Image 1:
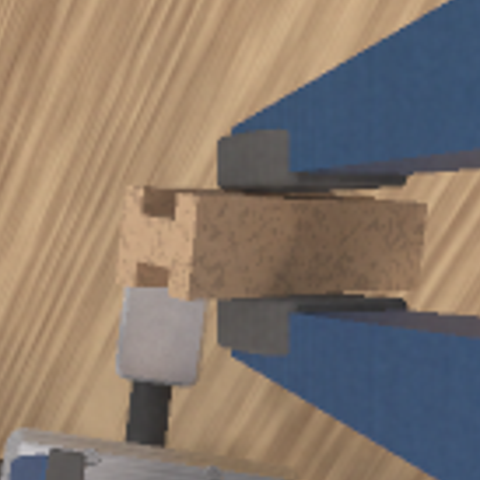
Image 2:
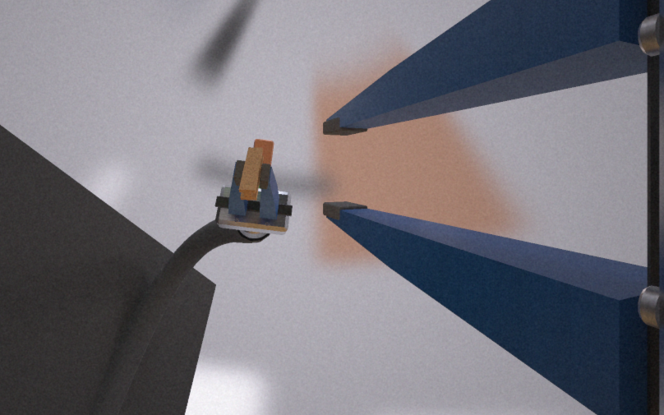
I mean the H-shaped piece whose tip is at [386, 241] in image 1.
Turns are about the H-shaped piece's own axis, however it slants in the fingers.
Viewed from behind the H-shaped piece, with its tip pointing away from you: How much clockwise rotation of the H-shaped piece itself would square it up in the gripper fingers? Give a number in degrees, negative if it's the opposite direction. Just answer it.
-8
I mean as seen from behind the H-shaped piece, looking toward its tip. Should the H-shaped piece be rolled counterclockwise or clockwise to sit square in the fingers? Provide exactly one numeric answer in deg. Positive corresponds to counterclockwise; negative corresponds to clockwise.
8
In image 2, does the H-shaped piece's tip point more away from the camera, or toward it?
Toward
